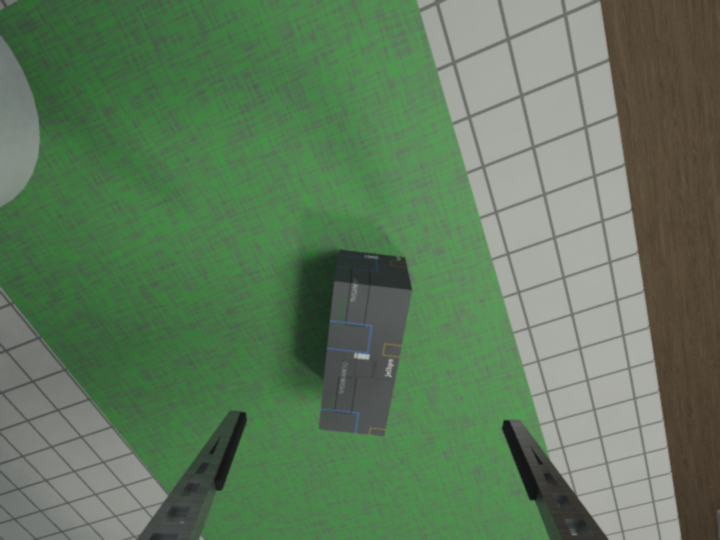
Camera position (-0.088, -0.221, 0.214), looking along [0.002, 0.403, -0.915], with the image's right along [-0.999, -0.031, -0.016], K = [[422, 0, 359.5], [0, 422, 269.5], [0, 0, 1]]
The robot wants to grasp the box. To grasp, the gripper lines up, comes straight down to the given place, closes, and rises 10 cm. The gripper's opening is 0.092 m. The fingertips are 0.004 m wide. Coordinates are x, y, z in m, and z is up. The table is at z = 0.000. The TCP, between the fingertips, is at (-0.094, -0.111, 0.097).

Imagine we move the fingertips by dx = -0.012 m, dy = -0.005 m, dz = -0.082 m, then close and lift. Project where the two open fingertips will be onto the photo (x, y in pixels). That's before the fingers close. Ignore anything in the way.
(308, 298) and (480, 303)

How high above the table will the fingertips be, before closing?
0.014 m

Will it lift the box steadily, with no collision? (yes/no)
yes
